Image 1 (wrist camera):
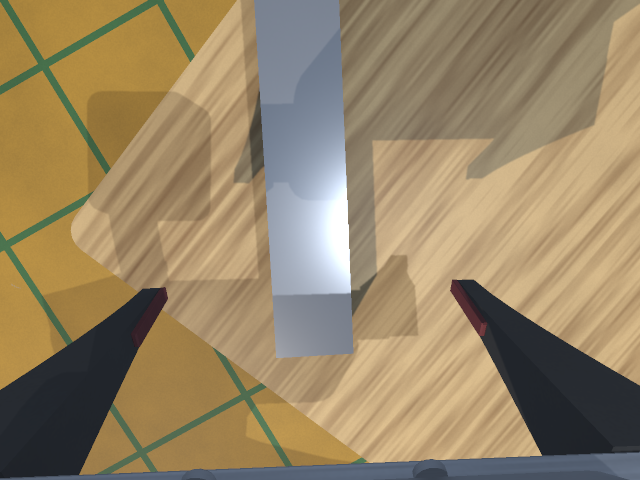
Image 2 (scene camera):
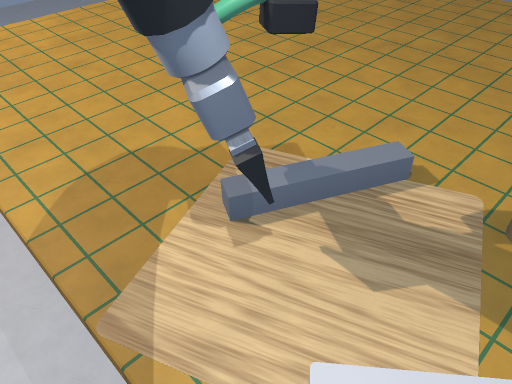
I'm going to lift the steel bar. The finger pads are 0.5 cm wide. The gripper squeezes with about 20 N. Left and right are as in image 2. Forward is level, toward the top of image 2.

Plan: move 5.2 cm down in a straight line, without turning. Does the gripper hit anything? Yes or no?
Yes
